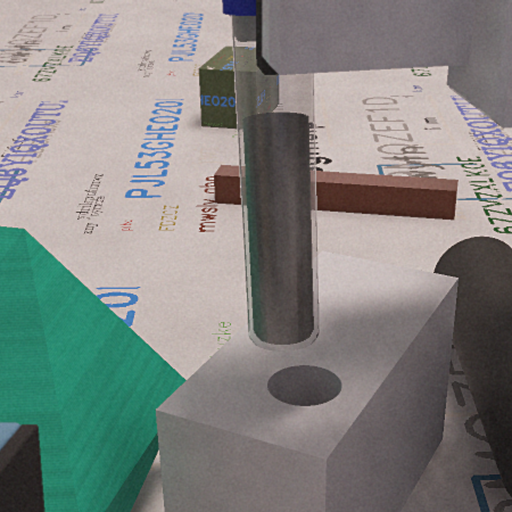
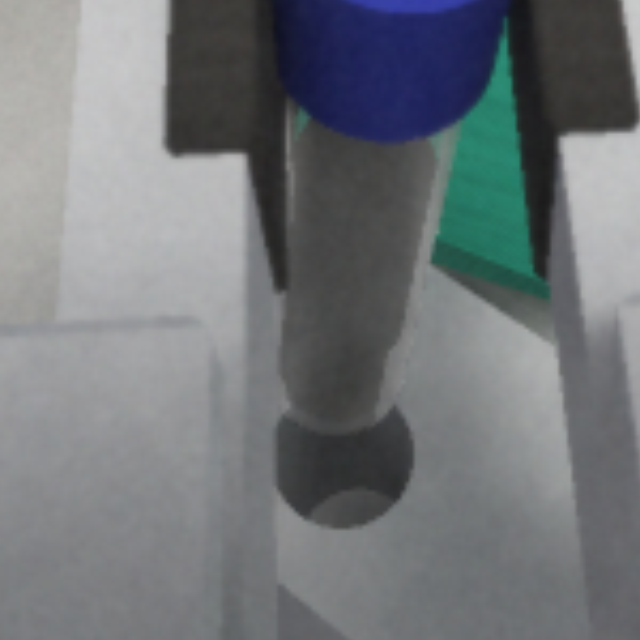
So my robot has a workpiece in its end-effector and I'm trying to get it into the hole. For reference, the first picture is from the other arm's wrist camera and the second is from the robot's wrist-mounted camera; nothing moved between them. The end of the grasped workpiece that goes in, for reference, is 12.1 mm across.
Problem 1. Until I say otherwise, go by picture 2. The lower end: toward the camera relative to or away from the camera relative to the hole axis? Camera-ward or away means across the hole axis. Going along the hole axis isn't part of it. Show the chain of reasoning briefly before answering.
Picture 2: lower end at [333, 370], hole at [341, 453]
Picture 1: lower end at [284, 338], hole at [304, 385]
Let g be the gap along the axis, d the offset away from picture 2's camera, and s the offset to the right in picture 2
s ≈ 0.5 mm
In picture 2 it looks 6.7 mm out along the axis: 0.33 g + 0.94 d = 6.7
In picture 1 it looks 7.9 mm out along the axis: 0.84 g - 0.2 d + 0.51 s = 7.9
Solving: g = 10.0 mm, d = 3.6 mm
Answer: away

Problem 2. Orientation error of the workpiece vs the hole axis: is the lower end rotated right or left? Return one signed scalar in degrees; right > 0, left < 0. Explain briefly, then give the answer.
Lower end at [333, 370]
50 mm back along its center line: [379, 64]
If it were straight, that would be at [285, 68]
The difference has a component of 92.9 px right
At about 15.38 px/mm, that's 92.9 / 15.38 = 6.0 mm
Its back end leans asin(6.0 / 50) = 7° that way, so its lower end points left
Answer: -7
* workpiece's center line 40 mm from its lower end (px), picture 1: [275, 98]
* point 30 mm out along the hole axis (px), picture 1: [305, 227]
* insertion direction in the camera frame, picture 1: [0.01, 0.86, 0.51]
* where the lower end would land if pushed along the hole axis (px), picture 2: [340, 413]
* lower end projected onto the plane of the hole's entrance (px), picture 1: [284, 387]
